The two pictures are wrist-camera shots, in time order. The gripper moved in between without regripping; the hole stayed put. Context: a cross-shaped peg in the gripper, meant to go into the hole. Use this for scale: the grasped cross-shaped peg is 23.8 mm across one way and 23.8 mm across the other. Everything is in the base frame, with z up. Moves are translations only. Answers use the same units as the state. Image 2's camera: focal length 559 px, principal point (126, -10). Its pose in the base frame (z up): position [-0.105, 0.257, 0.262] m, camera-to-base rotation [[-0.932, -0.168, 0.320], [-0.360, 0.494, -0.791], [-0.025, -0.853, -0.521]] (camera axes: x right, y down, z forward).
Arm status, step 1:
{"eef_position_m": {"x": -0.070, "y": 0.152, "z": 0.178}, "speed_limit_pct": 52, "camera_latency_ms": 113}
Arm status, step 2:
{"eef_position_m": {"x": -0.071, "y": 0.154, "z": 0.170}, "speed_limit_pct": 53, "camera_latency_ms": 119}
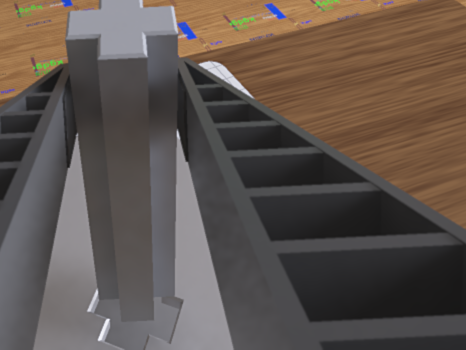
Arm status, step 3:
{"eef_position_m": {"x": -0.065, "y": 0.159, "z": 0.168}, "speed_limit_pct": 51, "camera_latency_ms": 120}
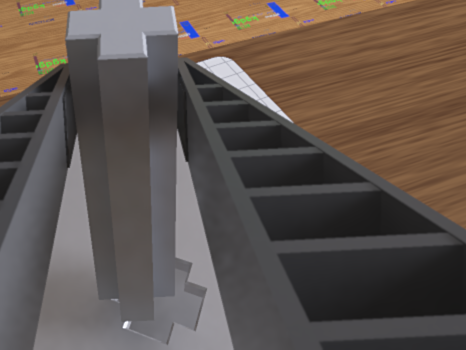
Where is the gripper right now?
{"x": -0.065, "y": 0.159, "z": 0.168}
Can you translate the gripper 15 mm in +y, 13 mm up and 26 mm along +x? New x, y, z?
{"x": -0.039, "y": 0.174, "z": 0.181}
